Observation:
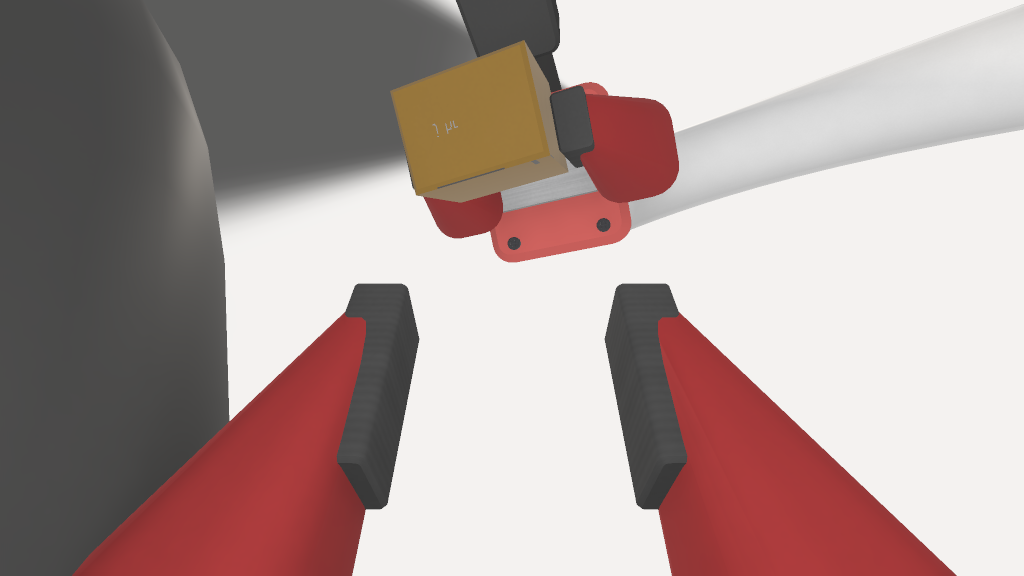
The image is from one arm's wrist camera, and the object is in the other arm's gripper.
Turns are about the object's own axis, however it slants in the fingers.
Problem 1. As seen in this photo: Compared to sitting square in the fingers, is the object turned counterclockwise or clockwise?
counterclockwise
